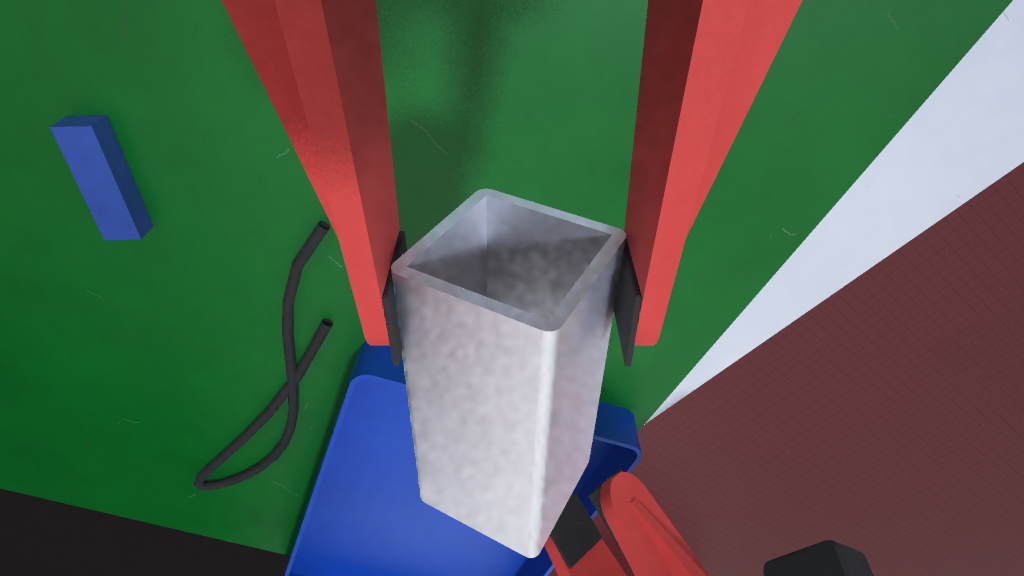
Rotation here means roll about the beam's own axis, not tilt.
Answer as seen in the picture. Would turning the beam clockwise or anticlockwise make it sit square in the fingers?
Anticlockwise
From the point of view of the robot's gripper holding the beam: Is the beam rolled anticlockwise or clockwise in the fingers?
Clockwise
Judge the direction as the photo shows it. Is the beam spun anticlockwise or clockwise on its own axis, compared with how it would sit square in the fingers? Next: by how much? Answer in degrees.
29 deg clockwise
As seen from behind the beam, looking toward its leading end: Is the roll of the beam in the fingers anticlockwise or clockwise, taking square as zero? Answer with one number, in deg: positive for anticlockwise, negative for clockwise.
-29
